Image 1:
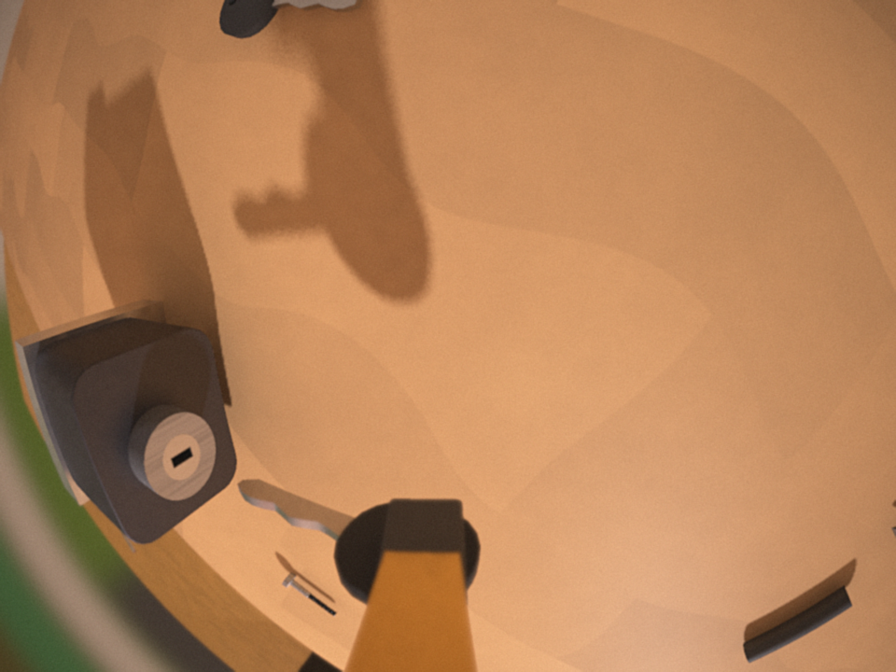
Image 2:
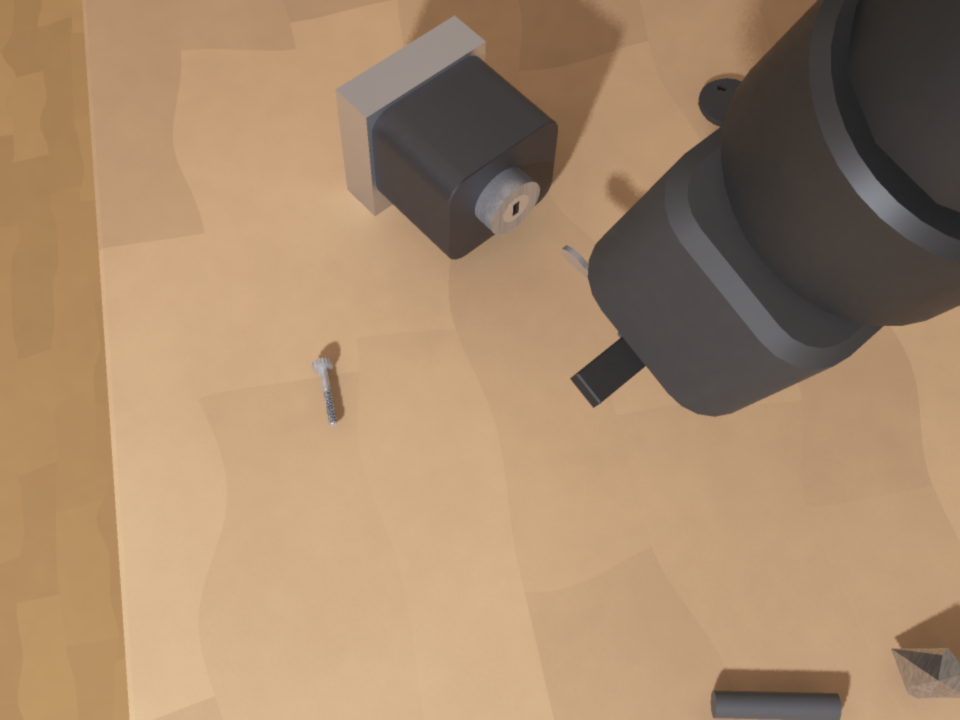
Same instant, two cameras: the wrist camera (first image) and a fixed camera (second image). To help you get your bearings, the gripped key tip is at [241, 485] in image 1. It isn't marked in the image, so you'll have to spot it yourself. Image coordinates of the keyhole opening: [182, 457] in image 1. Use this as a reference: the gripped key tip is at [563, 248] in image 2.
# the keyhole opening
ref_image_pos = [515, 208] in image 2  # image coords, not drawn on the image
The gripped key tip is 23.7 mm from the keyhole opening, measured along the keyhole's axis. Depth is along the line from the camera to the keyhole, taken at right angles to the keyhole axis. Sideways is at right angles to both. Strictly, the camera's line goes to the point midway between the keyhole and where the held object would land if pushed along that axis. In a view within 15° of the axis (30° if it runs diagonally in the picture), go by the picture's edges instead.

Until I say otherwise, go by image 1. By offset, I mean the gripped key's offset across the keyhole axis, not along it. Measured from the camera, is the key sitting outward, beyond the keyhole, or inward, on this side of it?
Inward

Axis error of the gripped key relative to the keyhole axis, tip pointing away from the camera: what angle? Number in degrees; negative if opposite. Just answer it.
0
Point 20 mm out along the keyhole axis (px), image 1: [231, 483]
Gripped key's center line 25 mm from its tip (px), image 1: [334, 527]
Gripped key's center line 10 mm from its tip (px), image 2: [583, 266]
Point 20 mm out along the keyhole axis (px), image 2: [554, 243]
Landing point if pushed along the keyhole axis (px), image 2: [517, 206]
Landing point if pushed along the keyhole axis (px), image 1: [180, 455]
